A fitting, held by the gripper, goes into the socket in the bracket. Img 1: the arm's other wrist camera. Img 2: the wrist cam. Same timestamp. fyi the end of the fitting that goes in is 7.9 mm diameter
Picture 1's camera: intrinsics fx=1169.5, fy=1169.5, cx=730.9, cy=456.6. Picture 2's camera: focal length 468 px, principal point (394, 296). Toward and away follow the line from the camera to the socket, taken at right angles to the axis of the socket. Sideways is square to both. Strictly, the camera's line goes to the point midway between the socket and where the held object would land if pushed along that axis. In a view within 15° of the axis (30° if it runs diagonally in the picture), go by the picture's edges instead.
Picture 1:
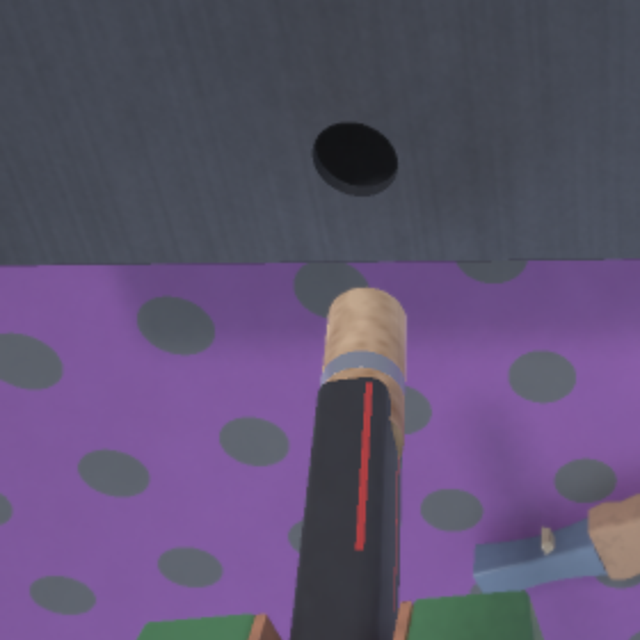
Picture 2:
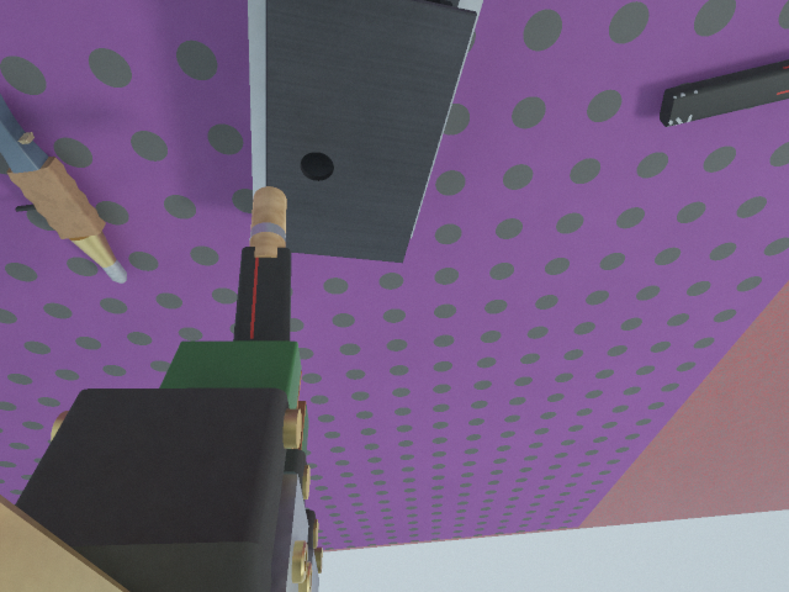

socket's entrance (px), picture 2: (317, 166)
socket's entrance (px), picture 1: (355, 160)
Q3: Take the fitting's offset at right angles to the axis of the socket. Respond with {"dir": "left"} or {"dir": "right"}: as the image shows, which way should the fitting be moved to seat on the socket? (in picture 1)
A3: {"dir": "left"}
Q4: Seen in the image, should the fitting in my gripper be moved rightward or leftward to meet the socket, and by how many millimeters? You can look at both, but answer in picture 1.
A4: Leftward, 4.8 mm
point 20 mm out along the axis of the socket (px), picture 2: (313, 214)
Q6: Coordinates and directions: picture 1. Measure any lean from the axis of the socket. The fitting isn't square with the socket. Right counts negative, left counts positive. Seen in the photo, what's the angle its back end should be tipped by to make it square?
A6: 4°
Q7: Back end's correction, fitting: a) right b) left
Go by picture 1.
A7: b
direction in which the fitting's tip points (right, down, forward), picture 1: [-0.20, -0.63, 0.75]
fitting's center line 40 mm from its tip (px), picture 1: (350, 584)
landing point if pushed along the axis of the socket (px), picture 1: (382, 245)
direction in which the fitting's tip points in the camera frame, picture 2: [-0.11, -0.81, 0.57]
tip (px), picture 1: (367, 317)
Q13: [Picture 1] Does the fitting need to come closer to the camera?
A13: Yes.
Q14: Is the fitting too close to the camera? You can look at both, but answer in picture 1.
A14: No.
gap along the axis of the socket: 14.0 mm
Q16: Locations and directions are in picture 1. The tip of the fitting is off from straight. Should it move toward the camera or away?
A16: toward
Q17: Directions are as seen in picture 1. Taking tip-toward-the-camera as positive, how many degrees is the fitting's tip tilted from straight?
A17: -5 degrees
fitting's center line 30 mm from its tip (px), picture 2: (264, 297)
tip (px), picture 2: (270, 198)
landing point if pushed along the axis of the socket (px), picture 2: (275, 165)
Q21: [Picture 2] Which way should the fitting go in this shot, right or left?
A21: It should go right.
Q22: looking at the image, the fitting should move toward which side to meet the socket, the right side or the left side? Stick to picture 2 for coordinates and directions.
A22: the right side
